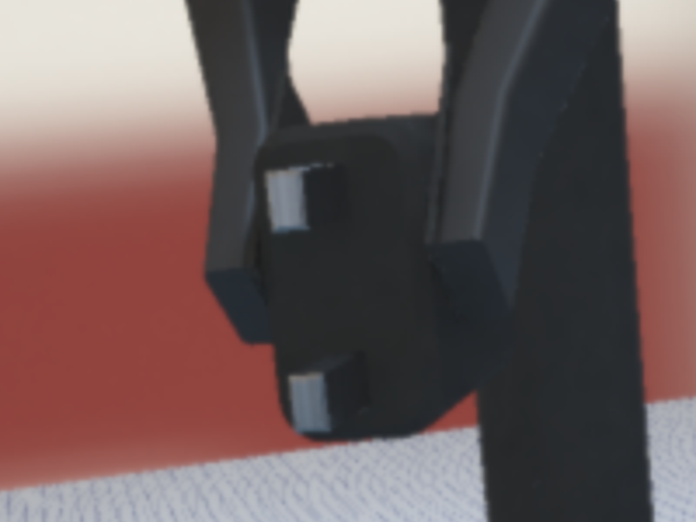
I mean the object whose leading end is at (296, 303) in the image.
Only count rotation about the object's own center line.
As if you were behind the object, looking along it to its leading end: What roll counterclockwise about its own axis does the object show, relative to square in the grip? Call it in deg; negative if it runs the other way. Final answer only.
2
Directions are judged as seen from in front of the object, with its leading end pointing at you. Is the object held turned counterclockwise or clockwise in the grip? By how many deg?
Clockwise, 2°
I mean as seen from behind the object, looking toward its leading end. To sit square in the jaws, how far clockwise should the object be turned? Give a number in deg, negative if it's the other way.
2
